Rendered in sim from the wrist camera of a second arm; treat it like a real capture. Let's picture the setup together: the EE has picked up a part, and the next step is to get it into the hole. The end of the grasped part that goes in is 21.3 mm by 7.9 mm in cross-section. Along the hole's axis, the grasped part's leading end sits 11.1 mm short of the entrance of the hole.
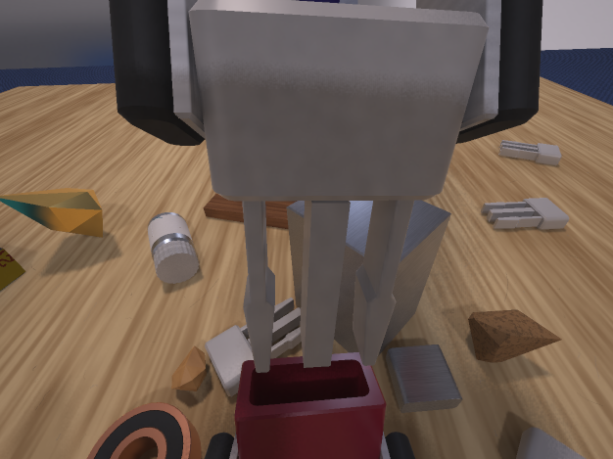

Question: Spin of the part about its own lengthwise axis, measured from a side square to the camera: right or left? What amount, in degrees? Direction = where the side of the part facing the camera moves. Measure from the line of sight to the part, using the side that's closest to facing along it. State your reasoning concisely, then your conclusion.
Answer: Across its tip, its midline runs from (257,350) to (369,344)
Square to the camera, that would run from (258,342) to (371,353)
So it's rolled about 10° right
Answer: right, 10°

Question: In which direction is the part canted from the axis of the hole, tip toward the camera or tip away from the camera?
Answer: away

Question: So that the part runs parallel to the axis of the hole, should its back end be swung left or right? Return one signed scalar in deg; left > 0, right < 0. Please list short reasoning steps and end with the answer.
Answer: Tip at (314,347)
30 mm back along its center line: (326,181)
If it were straight, that would be at (315,170)
The difference has a component of 9.5 px right
At about 7.81 px/mm, that's 9.5 / 7.81 = 1.2 mm
Its back end leans asin(1.2 / 30) = 2° that way, so its tip points left
Answer: +2

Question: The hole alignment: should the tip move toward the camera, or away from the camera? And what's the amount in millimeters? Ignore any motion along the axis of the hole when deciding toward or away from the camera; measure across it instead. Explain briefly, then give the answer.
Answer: Tip at (314,347), hole at (308,380)
Gap along the axis ≈ 11.1 mm
Pushed straight in, it lands at (313,396)
Its miss has a component of 15.6 px toward the camera
Scale that way ≈ 4.58 px/mm
Offset = 15.6 / 4.58 = 3.4 mm
Answer: away, 3.4 mm
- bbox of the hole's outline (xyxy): [248, 358, 371, 406]
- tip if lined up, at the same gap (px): (308,333)
